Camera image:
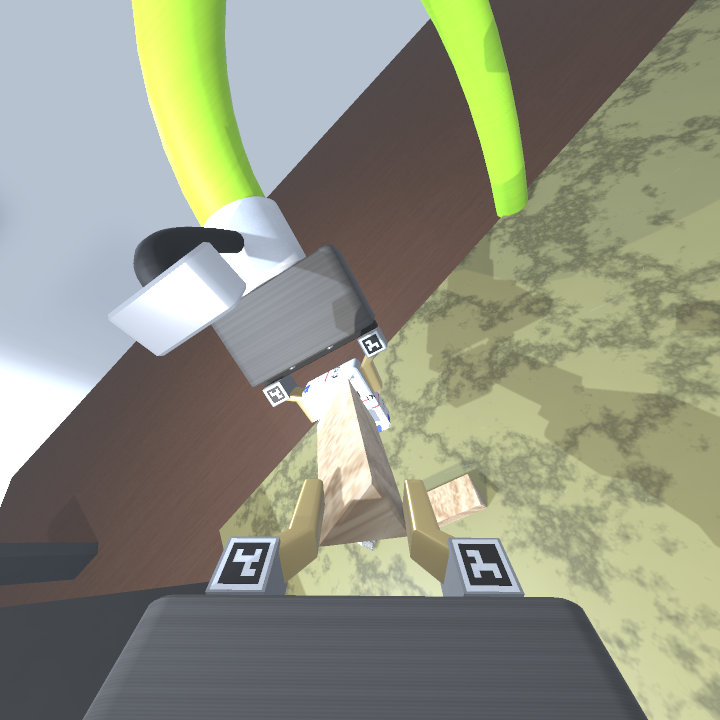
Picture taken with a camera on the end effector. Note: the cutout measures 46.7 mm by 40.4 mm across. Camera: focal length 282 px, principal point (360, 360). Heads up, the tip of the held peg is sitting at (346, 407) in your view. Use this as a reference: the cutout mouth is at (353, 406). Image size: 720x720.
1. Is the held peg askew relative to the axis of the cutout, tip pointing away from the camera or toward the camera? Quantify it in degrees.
Toward, 1°
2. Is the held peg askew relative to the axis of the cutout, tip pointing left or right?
Left
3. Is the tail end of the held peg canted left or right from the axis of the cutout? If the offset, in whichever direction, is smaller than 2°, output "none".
Right
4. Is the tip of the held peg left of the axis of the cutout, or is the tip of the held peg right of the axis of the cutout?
Left
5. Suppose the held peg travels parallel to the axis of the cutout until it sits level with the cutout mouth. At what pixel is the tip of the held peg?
(350, 388)
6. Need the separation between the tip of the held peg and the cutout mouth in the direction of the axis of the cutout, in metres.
0.0301 m
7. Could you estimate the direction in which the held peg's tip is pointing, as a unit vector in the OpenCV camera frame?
[-0.14, -0.38, 0.92]
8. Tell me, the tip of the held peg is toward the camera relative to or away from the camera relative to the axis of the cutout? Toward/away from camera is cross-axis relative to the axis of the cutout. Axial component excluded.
Toward
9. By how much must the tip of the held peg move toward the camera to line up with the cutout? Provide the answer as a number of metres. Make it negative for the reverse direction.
-0.0157
